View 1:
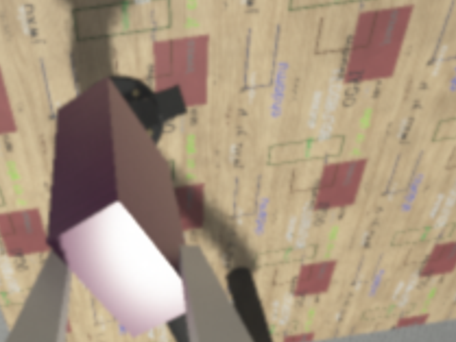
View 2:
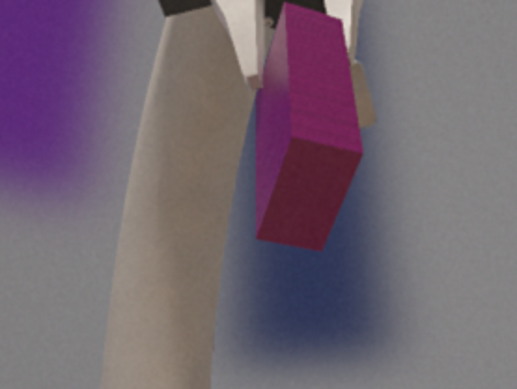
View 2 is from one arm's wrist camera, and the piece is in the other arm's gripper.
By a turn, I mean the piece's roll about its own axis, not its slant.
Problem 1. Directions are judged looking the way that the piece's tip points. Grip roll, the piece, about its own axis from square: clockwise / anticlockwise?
Anticlockwise

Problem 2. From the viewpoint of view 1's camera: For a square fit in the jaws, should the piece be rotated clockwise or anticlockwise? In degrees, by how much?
Clockwise, 32 degrees

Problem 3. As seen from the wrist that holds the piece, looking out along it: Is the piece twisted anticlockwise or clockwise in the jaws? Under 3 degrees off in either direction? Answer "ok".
Anticlockwise
